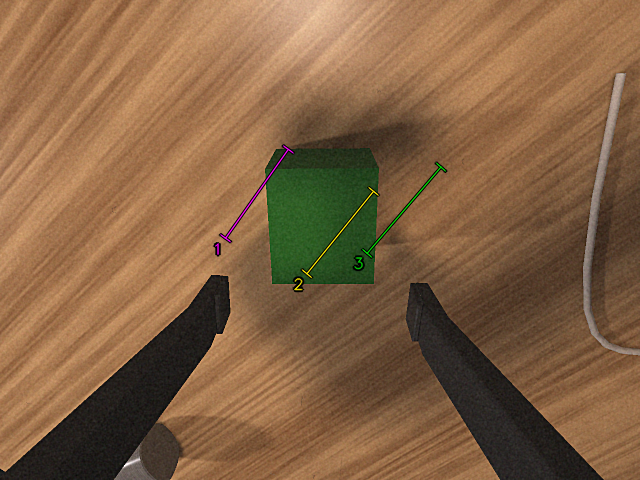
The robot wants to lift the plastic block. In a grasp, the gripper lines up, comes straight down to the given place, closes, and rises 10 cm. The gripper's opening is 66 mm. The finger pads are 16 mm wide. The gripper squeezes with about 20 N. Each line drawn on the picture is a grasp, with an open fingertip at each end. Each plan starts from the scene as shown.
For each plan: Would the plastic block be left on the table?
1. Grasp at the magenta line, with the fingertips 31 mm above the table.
Yes
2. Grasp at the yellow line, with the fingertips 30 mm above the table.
Yes
